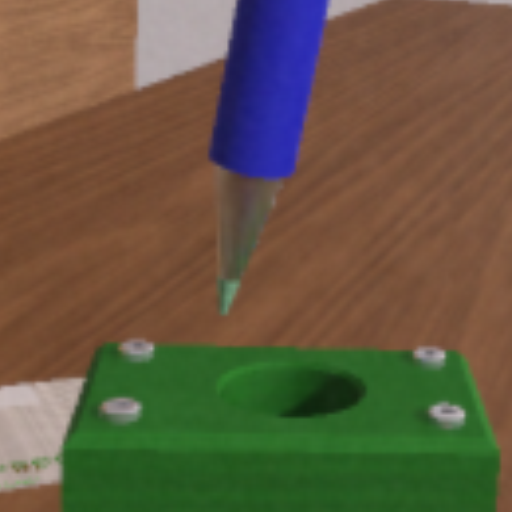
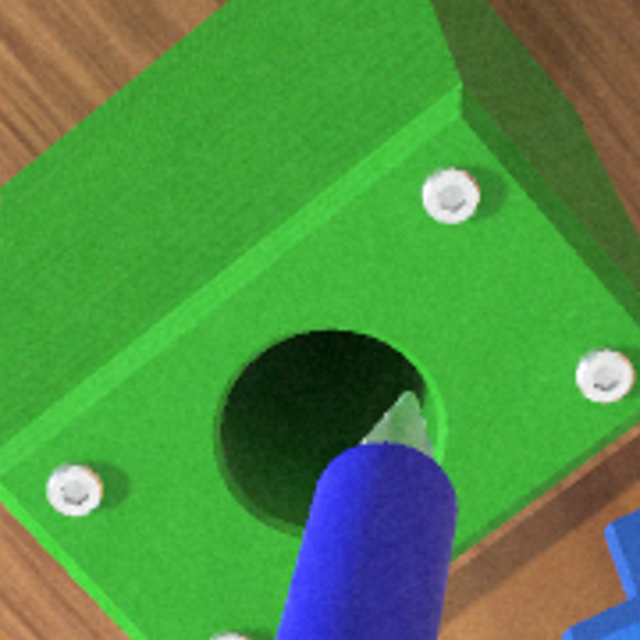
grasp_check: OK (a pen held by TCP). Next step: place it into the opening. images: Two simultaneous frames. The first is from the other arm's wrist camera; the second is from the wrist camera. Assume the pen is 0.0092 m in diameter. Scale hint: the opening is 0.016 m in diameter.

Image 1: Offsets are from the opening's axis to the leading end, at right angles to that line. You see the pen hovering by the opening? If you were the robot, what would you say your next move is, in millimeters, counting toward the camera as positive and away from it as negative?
-2 mm
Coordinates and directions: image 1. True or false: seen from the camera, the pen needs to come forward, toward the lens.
False
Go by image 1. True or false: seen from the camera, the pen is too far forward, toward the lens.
True
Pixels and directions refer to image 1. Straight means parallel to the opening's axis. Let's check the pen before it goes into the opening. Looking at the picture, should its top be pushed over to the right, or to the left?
Left
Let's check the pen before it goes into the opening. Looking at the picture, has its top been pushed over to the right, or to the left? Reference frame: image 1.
Right
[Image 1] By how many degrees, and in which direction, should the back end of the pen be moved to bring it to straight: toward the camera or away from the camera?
6°, away from the camera
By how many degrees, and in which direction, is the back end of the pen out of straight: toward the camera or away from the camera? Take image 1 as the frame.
6°, toward the camera
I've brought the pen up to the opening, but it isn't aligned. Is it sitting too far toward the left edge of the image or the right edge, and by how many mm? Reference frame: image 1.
The left edge, 8 mm
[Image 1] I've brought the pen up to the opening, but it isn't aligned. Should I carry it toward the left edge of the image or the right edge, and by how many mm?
The right edge, 8 mm
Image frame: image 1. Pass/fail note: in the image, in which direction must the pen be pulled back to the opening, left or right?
Right
